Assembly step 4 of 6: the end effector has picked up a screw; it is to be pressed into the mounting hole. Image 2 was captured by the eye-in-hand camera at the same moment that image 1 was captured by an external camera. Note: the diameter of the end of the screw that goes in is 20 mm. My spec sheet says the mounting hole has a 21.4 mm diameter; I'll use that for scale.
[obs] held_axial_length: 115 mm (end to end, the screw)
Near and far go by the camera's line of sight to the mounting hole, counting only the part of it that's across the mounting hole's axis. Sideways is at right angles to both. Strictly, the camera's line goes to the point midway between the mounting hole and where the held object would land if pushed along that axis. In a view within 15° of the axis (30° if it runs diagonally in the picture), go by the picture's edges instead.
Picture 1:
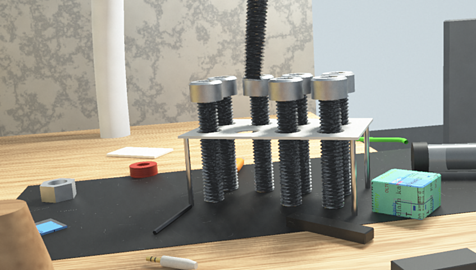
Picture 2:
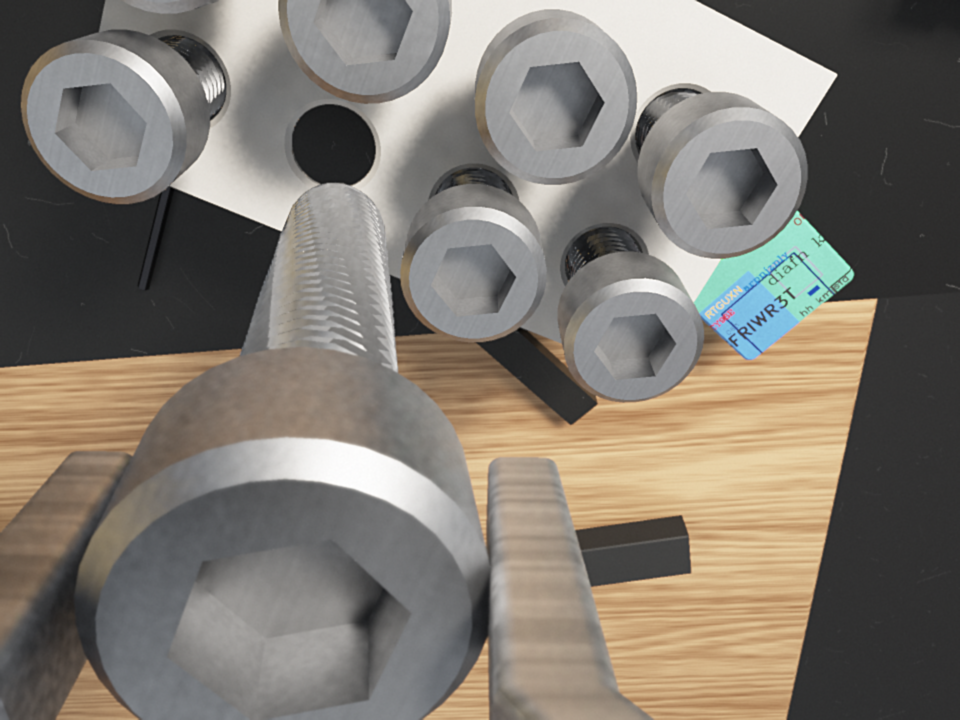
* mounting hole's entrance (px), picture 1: [247, 130]
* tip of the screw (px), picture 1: [252, 80]
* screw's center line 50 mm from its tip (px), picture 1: [255, 24]
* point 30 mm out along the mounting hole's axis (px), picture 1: [245, 98]
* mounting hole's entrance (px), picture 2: [332, 148]
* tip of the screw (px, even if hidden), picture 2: [335, 229]
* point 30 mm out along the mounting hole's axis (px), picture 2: [311, 183]
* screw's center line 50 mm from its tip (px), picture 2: [326, 317]
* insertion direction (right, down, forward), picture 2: [-0.01, -0.48, 0.88]
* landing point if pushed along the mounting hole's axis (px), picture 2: [363, 167]
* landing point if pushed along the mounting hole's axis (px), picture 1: [255, 131]

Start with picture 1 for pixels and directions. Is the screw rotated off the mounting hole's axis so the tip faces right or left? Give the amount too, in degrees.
left, 7°

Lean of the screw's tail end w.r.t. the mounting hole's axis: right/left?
right

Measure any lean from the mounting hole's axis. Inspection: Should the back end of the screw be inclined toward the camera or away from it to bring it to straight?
The back end should be inclined 5° toward the camera.

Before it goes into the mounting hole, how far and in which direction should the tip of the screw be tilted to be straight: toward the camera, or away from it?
5° away from the camera

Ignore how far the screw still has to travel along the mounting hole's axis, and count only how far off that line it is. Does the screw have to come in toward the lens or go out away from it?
out

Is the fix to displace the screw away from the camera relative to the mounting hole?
Yes

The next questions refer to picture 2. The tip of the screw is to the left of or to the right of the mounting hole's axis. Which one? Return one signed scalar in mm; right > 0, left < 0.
9

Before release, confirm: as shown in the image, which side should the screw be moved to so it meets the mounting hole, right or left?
Left
